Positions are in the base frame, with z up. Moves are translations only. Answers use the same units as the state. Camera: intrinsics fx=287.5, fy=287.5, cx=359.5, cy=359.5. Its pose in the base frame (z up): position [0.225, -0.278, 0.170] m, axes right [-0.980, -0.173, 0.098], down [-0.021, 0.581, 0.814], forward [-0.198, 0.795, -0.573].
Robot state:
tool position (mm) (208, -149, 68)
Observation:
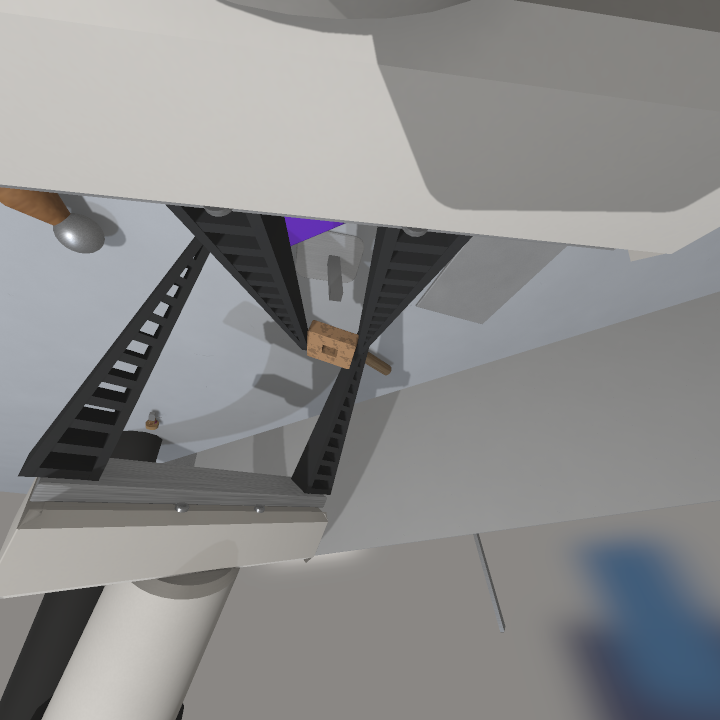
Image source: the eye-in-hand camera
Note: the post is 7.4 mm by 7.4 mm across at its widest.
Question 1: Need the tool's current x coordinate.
208 mm
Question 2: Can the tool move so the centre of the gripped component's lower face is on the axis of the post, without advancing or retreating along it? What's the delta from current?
(-3, -1, 0)
